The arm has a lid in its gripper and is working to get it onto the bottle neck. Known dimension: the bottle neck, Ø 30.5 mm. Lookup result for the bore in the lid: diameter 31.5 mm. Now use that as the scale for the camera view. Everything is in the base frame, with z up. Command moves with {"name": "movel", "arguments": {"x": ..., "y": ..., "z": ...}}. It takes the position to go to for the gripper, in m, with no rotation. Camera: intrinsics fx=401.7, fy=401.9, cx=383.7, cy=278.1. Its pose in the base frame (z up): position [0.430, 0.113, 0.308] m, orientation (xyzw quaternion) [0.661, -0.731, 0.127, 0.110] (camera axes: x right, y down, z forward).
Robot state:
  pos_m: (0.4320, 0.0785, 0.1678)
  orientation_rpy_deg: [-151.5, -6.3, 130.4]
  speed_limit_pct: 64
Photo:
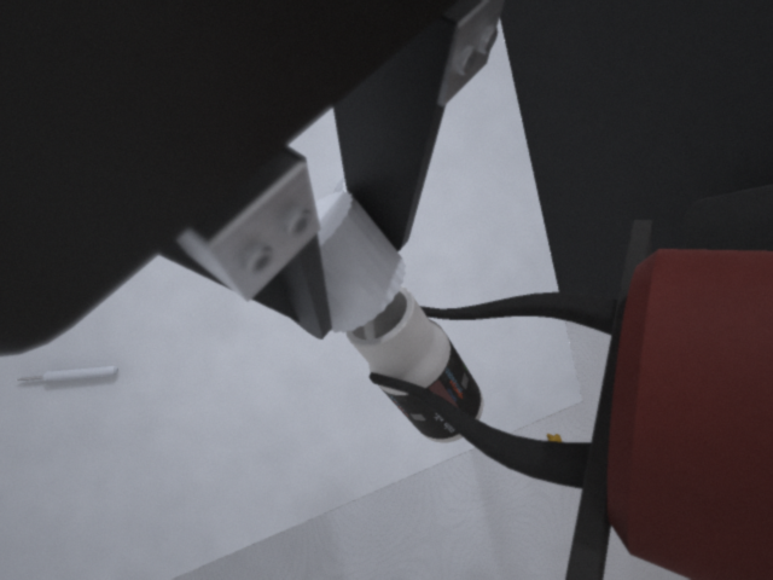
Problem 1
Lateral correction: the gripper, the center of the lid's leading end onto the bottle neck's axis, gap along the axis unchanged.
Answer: {"name": "movel", "arguments": {"x": 0.4342, "y": 0.0792, "z": 0.1632}}
